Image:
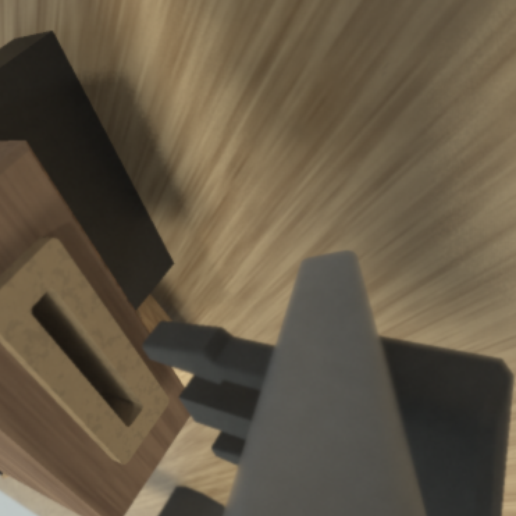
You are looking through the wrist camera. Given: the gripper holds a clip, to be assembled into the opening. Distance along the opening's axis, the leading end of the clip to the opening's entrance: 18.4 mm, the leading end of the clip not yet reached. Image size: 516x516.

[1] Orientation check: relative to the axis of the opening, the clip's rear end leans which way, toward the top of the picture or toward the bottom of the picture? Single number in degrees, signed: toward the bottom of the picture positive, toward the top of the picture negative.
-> 0.0

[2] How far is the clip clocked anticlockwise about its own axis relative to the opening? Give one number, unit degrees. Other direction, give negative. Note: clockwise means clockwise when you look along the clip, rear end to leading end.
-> 0.0
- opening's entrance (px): (94, 365)
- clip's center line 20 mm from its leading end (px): (339, 442)
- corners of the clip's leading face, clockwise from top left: (161, 318), (231, 434), (217, 457), (140, 345)
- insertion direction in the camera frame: [-0.82, -0.20, 0.54]
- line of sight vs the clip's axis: 53.6°
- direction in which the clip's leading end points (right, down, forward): [-0.82, -0.20, 0.54]
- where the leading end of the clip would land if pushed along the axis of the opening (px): (94, 365)
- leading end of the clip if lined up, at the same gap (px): (192, 396)
